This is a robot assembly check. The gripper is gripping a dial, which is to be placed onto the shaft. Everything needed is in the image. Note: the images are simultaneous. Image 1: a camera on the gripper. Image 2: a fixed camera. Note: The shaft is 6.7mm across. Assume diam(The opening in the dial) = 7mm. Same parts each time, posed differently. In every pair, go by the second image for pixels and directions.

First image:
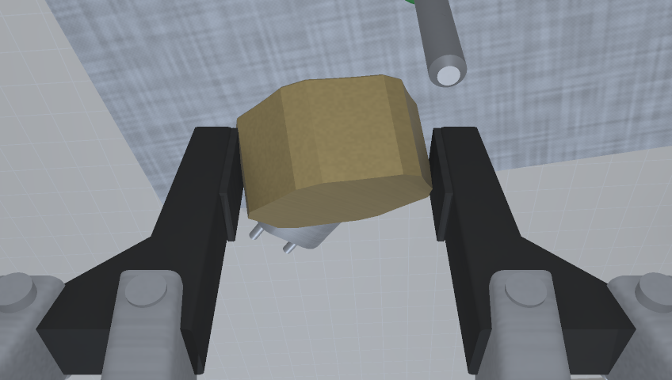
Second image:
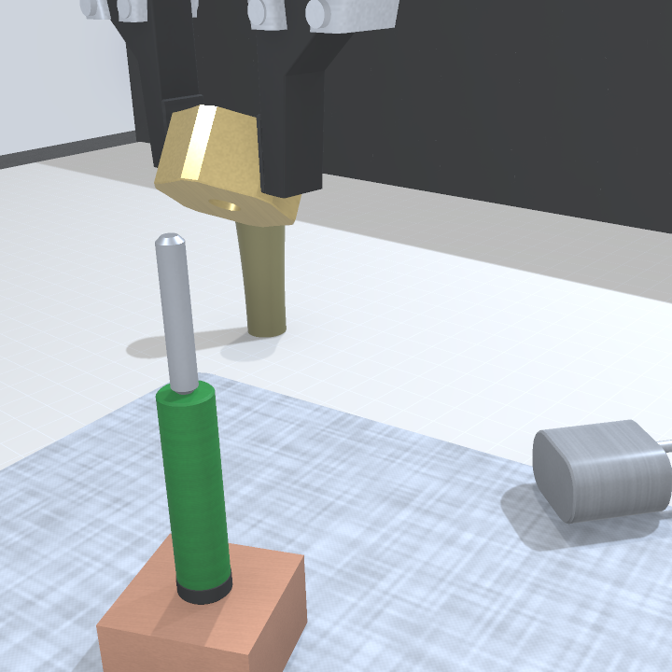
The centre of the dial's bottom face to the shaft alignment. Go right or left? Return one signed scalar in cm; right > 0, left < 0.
-1.23
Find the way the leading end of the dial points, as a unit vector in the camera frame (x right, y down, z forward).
[-0.23, 0.97, -0.11]

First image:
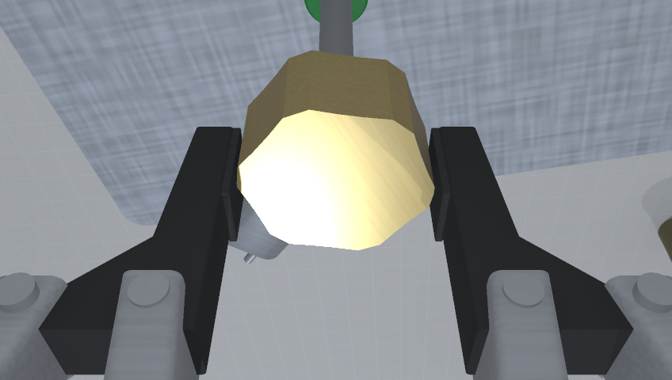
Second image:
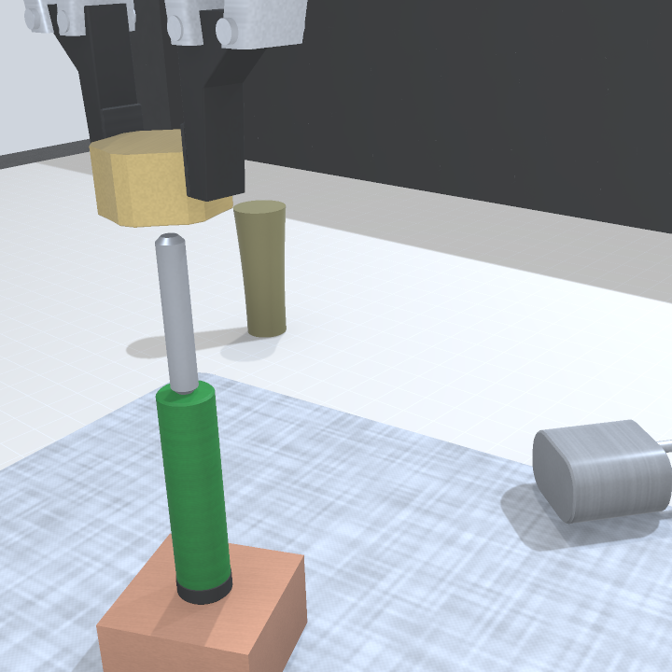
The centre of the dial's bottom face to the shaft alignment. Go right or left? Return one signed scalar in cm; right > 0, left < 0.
0.00
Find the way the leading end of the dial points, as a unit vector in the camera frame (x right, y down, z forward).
[0.03, 0.92, 0.39]

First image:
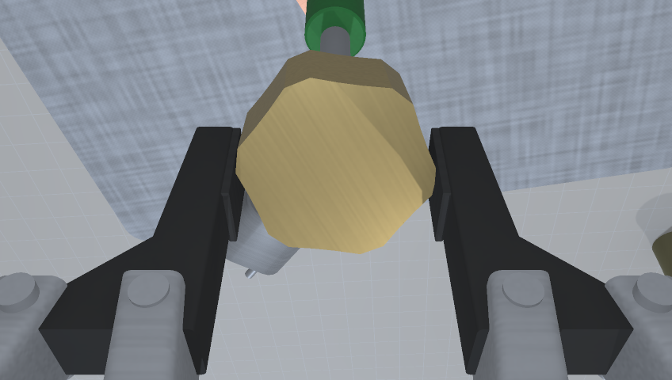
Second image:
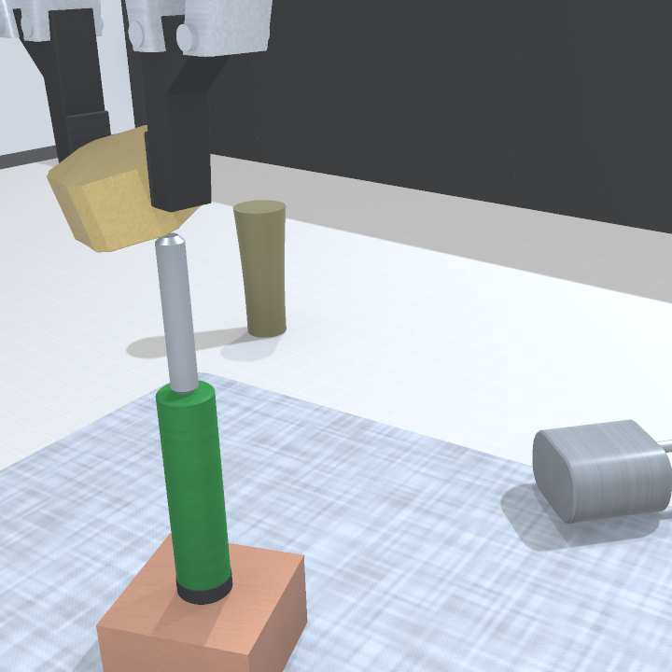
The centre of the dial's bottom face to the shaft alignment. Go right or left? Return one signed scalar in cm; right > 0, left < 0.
0.56
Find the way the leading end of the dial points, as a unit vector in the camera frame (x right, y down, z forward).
[0.25, 0.81, 0.52]

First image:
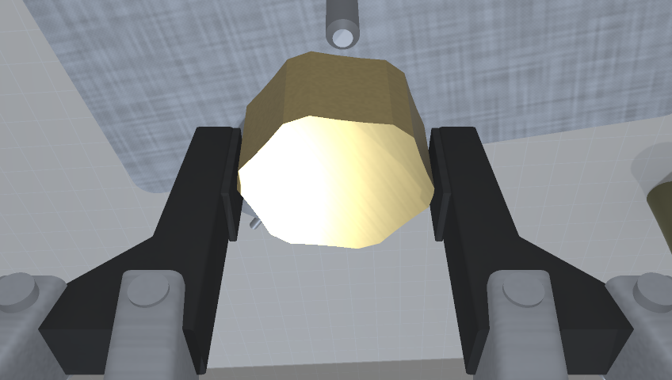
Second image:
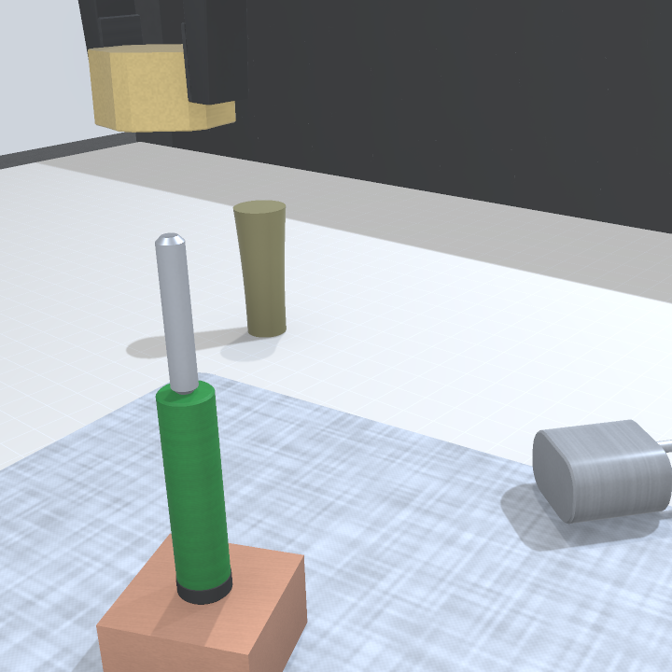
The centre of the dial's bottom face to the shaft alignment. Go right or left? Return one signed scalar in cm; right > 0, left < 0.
-0.18
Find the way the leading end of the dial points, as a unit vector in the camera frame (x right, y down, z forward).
[0.01, 0.94, 0.35]

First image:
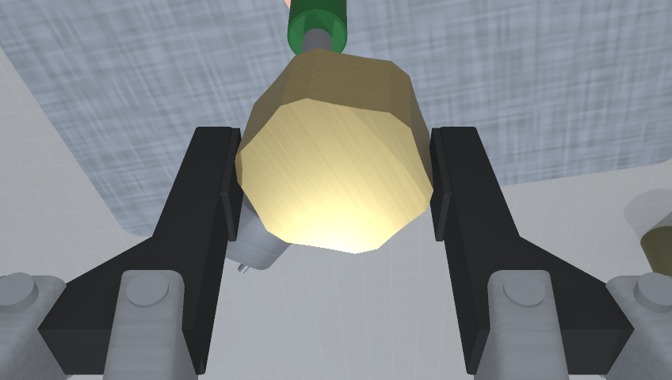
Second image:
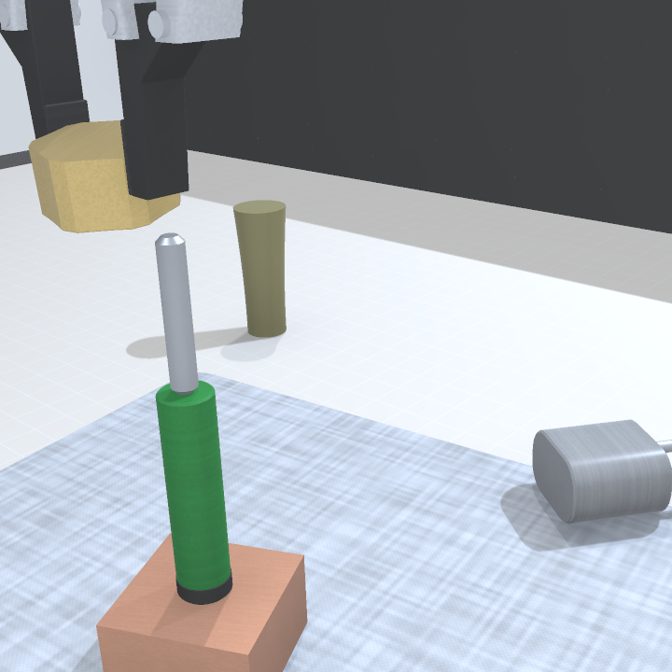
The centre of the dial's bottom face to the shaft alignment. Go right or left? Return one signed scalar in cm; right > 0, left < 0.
1.15
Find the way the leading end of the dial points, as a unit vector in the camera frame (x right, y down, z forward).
[0.03, 0.87, 0.49]
